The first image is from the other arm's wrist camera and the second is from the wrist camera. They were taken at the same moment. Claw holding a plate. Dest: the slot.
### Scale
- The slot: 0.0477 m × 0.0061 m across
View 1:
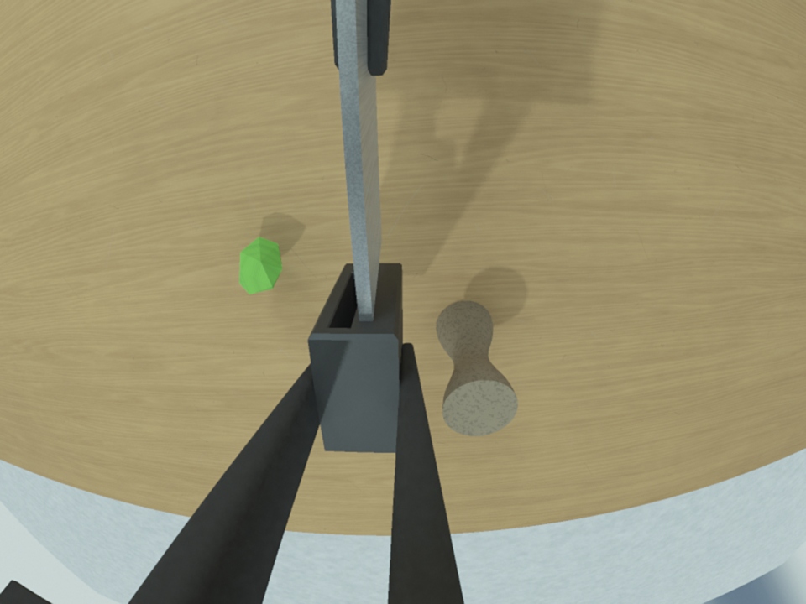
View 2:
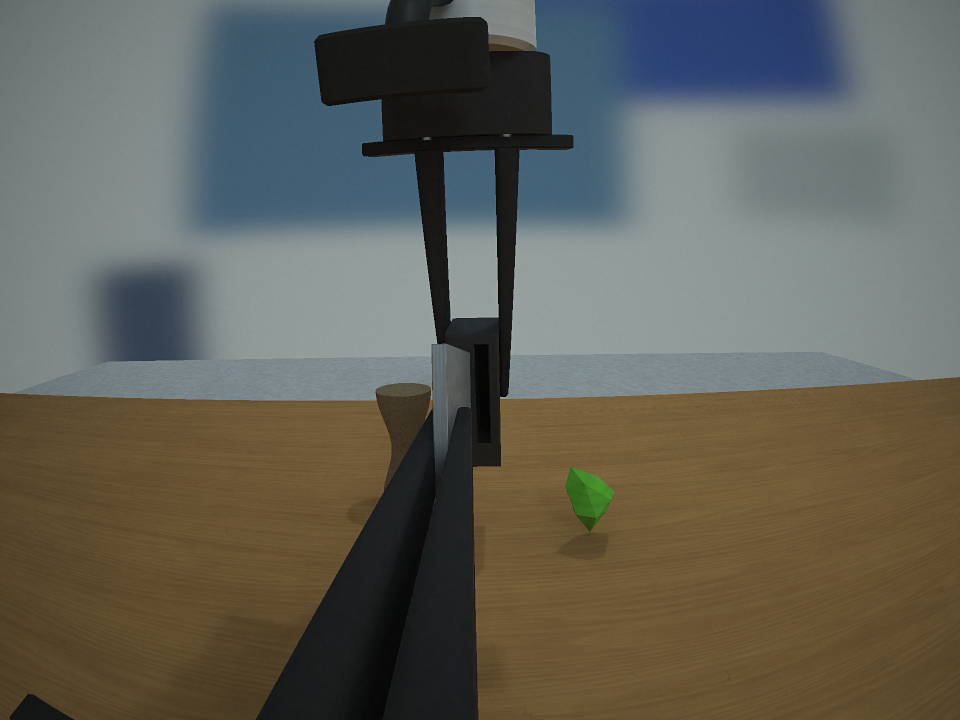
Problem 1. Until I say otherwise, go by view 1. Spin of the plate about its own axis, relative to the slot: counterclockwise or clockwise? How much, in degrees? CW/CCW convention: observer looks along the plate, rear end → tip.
0°
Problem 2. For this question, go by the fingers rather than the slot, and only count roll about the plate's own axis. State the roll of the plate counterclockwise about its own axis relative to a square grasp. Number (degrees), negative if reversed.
0
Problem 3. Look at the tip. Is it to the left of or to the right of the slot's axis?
Right
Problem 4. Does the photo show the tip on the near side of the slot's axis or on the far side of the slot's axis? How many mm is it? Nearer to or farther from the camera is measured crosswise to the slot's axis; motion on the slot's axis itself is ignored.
Far side, 0.5 mm
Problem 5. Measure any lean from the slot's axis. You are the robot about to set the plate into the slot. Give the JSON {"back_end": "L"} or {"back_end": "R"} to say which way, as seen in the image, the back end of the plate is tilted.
{"back_end": "L"}
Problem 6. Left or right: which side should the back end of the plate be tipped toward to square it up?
Right
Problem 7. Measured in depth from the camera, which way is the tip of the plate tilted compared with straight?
Away from the camera
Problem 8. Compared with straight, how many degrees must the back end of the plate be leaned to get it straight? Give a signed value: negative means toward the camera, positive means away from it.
+16°
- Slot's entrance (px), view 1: (351, 295)
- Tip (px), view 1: (372, 275)
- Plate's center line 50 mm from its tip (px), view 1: (363, 119)
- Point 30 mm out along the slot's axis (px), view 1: (346, 202)
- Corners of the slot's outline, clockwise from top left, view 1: (351, 272), (367, 271), (350, 327), (328, 327)
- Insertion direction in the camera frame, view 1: [0.01, 0.92, 0.38]
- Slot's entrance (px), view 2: (482, 396)
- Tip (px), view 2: (466, 404)
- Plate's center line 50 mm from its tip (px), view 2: (456, 416)
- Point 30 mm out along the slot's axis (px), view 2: (480, 421)
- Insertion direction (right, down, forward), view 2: [0.02, -0.26, 0.96]
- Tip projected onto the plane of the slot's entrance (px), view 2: (467, 399)
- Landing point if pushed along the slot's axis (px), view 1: (372, 293)
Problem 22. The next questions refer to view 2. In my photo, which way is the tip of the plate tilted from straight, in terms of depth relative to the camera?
Away from the camera
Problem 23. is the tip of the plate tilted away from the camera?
yes
